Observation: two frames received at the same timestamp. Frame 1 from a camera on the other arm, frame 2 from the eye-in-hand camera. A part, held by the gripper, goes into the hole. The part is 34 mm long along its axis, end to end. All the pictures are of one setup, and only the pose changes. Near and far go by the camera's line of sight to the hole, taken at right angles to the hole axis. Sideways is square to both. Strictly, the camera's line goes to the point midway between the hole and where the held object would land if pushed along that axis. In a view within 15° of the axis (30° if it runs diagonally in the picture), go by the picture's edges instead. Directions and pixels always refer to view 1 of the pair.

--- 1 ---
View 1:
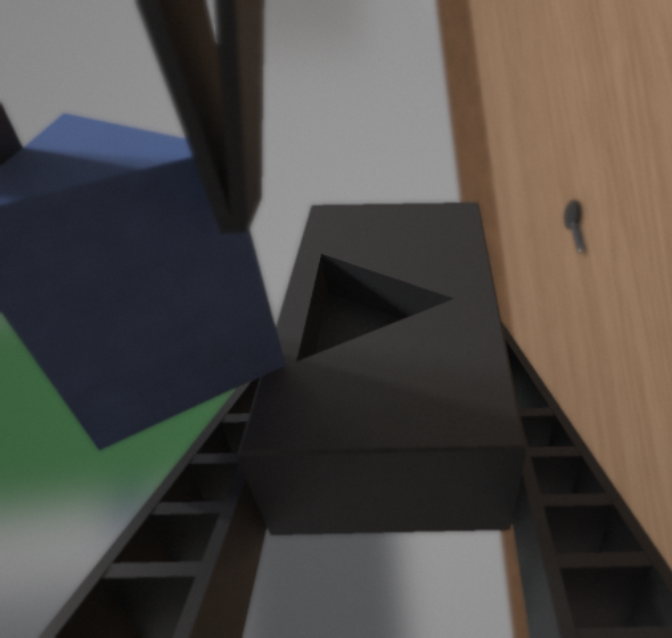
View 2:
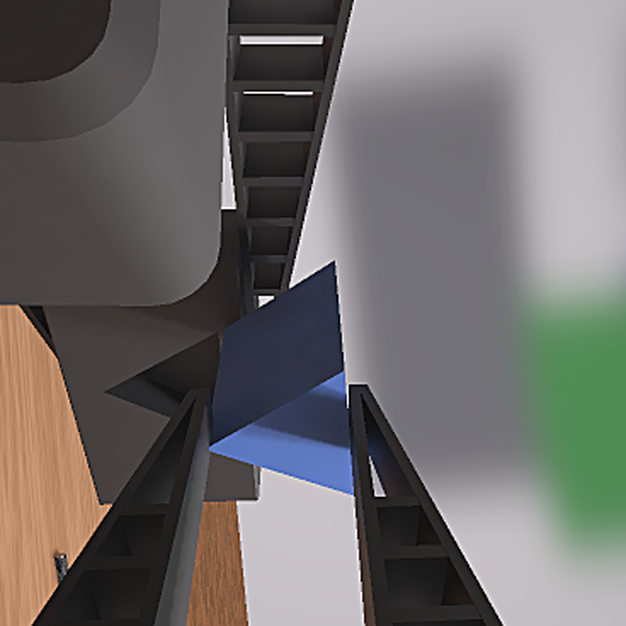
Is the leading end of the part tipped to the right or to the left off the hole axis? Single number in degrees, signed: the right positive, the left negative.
0.0
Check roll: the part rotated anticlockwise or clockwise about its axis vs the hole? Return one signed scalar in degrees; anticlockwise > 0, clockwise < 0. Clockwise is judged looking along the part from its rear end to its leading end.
4.4
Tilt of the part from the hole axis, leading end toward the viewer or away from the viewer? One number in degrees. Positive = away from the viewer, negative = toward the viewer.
0.0
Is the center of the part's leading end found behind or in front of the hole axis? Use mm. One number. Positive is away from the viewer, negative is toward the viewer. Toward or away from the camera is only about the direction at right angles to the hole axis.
-7
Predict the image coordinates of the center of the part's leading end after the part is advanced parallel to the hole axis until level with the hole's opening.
(184, 373)

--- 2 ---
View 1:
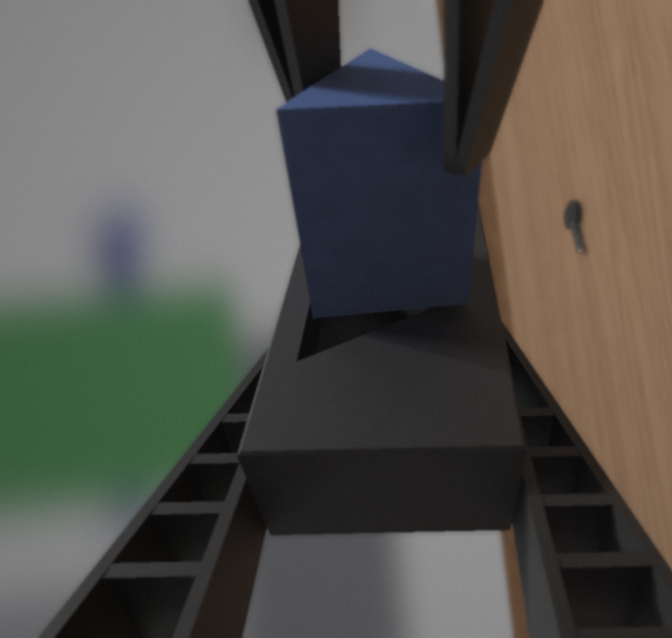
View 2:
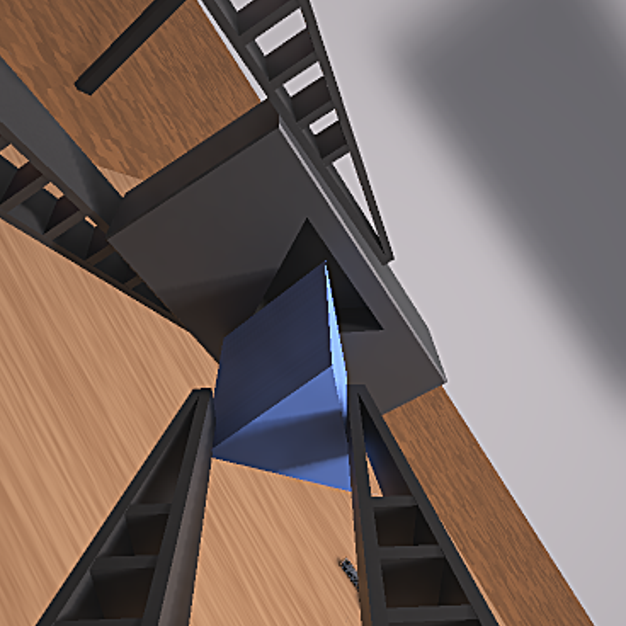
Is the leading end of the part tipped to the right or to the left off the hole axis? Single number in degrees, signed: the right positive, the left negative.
-1.0
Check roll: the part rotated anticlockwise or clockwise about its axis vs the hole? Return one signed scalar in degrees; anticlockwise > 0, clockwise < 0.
-22.2
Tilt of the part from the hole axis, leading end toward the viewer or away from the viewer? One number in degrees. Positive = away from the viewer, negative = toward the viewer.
2.1
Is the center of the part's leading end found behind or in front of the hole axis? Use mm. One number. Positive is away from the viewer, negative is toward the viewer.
3
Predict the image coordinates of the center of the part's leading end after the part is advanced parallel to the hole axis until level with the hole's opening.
(388, 288)
